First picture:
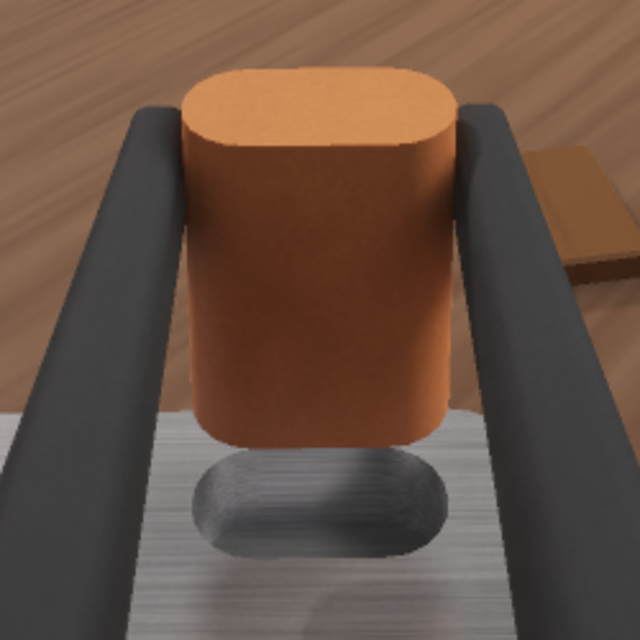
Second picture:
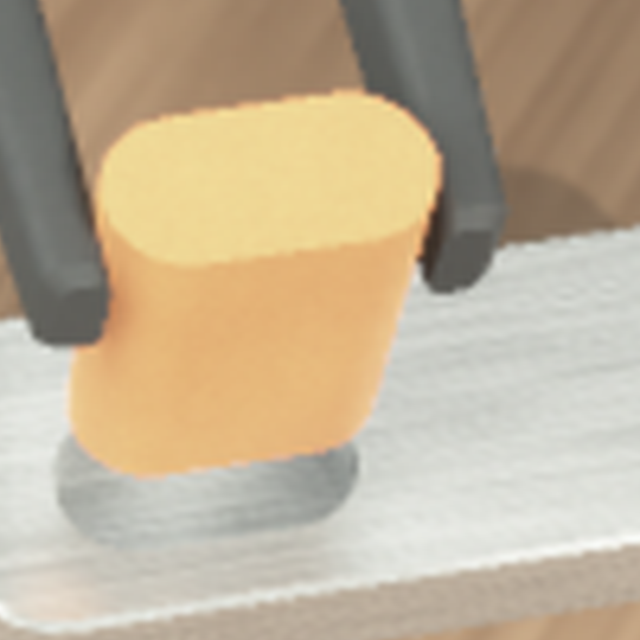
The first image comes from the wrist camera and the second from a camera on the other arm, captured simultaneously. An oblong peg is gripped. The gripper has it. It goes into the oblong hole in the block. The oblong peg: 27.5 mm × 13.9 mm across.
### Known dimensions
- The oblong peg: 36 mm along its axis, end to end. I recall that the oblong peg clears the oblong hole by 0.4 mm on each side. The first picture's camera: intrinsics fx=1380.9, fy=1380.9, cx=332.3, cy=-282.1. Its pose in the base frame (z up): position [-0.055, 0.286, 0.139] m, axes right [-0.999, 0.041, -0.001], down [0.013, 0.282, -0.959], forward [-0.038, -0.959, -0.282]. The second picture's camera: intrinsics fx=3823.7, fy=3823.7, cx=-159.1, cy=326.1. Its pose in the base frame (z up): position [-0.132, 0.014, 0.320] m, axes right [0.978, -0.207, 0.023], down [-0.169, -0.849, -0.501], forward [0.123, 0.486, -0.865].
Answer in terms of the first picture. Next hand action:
It's lined up and straight, so push it straight in.
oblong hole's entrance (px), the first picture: [320, 500]
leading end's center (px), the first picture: [320, 397]
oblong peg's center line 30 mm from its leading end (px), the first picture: [319, 153]
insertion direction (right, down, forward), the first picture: [0.00, 0.96, 0.28]
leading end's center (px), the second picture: [221, 394]
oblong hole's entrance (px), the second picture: [205, 468]
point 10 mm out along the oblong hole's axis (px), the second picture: [217, 415]
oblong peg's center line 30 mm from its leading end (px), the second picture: [261, 214]
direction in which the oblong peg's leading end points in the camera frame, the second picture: [-0.02, 0.50, 0.87]
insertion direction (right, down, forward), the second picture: [-0.02, 0.50, 0.87]
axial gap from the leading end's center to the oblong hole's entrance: 13.8 mm
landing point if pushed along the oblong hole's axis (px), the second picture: [205, 468]
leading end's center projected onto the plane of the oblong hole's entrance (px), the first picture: [321, 500]
